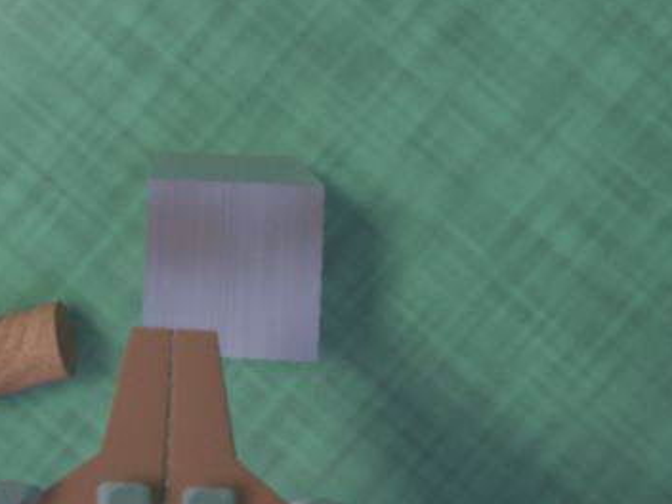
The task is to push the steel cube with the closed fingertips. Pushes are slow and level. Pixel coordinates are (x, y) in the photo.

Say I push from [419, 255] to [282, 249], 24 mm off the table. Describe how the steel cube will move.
It slides along with almost no turn.
